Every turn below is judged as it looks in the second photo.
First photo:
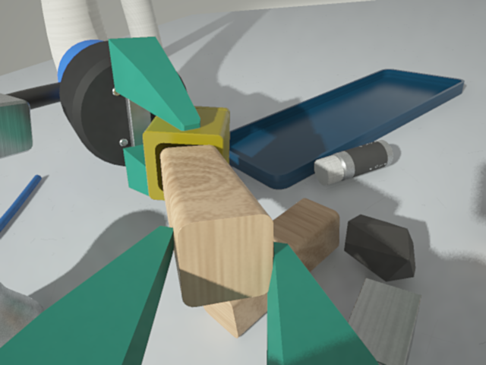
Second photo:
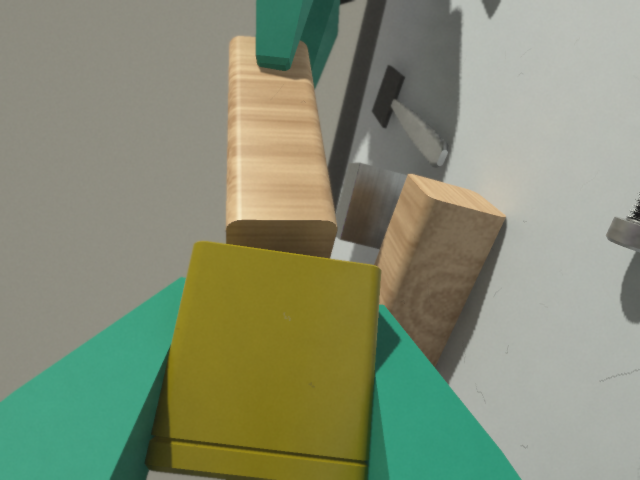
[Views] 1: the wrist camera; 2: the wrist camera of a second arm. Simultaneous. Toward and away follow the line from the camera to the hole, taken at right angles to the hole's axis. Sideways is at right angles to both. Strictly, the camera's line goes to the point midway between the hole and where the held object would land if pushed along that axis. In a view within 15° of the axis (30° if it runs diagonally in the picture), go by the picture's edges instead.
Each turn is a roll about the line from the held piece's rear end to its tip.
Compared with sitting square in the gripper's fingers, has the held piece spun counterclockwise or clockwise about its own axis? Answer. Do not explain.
Clockwise
